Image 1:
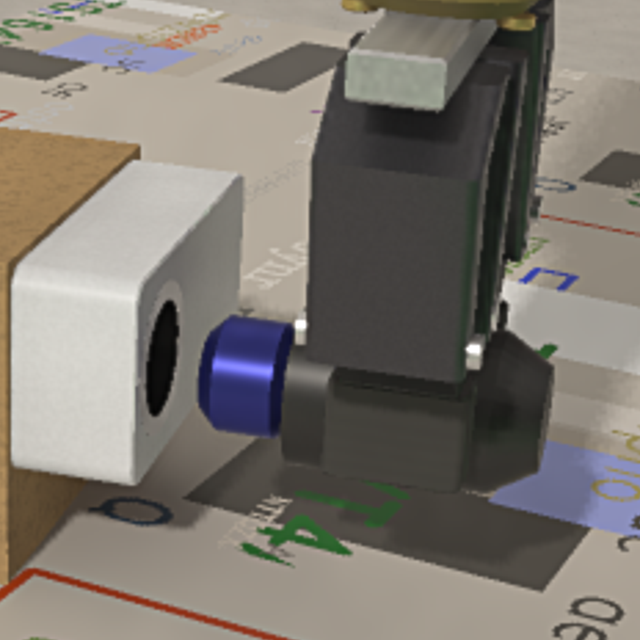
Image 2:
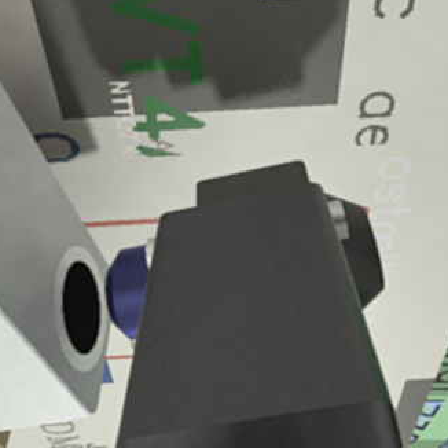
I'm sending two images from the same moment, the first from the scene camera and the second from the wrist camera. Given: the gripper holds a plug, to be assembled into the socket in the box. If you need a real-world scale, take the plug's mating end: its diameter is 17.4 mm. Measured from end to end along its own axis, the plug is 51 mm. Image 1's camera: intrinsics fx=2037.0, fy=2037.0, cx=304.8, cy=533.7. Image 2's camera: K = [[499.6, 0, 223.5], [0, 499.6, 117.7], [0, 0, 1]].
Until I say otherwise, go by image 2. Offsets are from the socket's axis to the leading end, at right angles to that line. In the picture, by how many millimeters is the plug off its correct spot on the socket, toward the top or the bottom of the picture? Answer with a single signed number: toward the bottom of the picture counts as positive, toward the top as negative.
-1 mm
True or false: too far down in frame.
False
